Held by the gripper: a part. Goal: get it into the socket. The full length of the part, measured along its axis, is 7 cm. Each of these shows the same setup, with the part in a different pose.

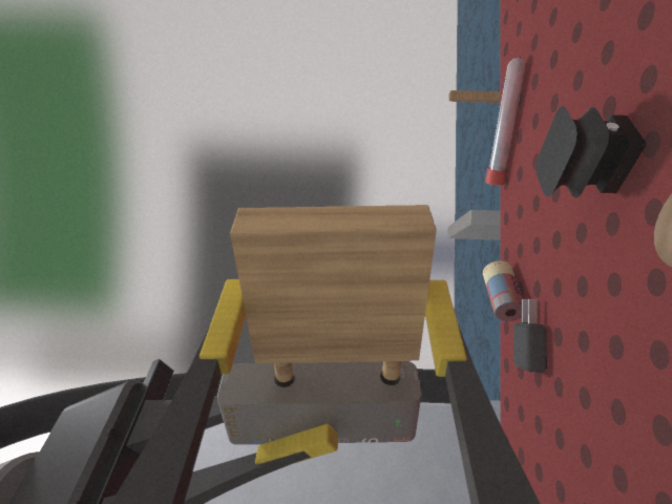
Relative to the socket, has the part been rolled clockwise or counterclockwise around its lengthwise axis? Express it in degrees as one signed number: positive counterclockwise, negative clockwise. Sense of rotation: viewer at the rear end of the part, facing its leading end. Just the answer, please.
0.0
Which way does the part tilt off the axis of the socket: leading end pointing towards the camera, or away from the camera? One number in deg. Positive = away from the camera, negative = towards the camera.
0.3
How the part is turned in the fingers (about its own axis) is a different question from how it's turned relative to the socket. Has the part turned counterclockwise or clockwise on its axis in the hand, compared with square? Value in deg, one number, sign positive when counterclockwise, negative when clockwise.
1.8
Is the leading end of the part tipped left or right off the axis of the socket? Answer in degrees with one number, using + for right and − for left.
0.0

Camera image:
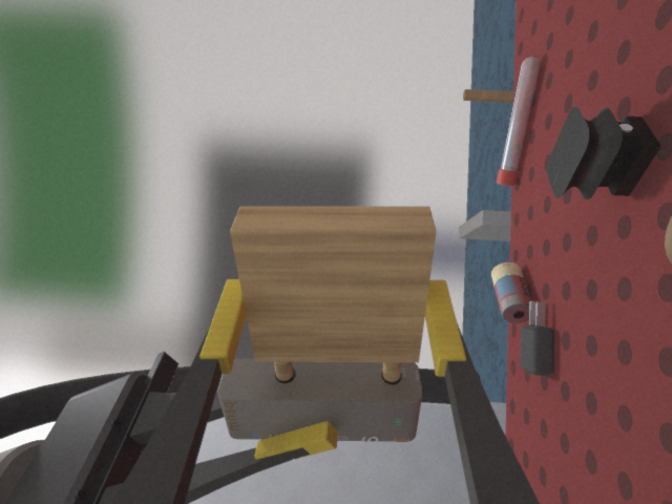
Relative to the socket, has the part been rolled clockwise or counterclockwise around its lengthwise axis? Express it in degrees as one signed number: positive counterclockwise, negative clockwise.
0.0
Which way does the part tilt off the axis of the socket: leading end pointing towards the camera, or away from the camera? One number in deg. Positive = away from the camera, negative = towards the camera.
0.0
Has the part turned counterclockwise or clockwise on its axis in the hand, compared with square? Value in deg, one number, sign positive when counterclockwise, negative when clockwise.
0.0
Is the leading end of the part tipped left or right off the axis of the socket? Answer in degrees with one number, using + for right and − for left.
0.3

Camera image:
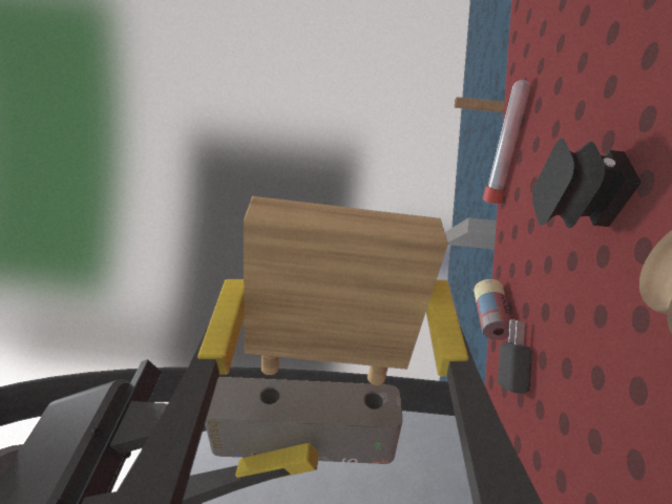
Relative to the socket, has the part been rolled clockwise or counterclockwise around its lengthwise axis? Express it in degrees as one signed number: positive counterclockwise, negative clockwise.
0.0
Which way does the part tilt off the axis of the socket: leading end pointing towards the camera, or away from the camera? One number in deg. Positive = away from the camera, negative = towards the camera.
0.2
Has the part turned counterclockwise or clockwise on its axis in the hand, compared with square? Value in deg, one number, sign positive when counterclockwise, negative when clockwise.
0.0
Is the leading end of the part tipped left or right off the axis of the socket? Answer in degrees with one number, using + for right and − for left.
-4.4

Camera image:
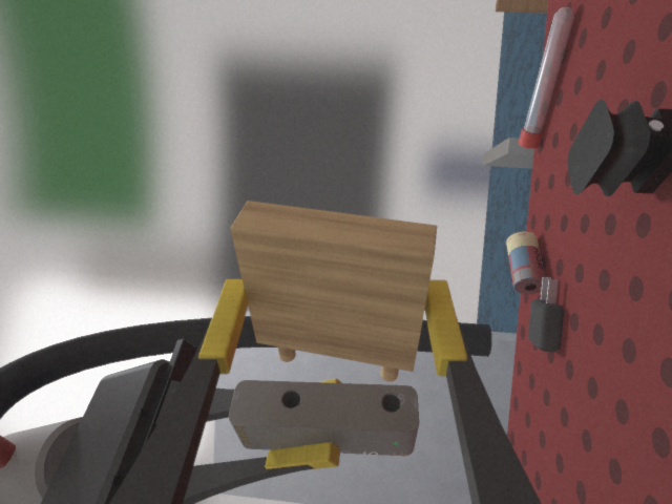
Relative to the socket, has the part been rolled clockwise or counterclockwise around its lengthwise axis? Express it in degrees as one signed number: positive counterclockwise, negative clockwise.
-9.2
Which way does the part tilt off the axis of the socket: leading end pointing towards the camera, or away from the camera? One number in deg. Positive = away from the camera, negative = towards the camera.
-3.2
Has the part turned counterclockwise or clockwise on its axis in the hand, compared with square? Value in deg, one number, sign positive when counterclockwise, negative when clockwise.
-11.4
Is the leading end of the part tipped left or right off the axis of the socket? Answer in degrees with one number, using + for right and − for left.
-2.1

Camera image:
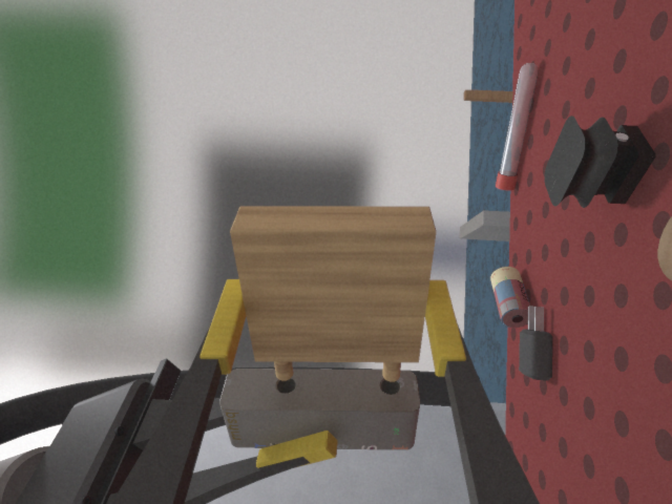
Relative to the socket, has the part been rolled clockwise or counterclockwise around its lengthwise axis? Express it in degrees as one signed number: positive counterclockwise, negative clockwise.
0.0
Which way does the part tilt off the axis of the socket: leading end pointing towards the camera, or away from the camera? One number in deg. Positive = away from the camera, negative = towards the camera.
0.0
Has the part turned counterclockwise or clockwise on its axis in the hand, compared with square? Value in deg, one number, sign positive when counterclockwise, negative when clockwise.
0.0
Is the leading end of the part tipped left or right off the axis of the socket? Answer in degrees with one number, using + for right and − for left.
0.0
